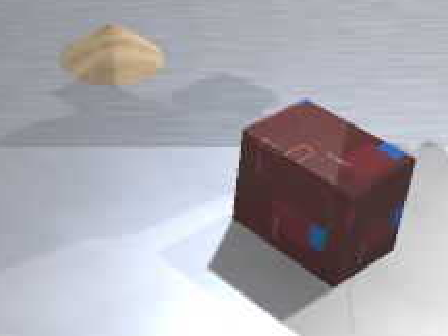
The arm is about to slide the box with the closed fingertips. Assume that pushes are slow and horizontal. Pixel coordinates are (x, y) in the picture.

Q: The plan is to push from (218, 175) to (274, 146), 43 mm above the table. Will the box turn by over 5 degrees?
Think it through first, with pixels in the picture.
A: In the picture, it goes mostly right.
The center of mass is at (319, 190). Projected to the push's height, it's at (323, 164).
The push's line passes above the center of mass.
Pushing right, above the center of mass, turns it clockwise.
Answer: Yes.
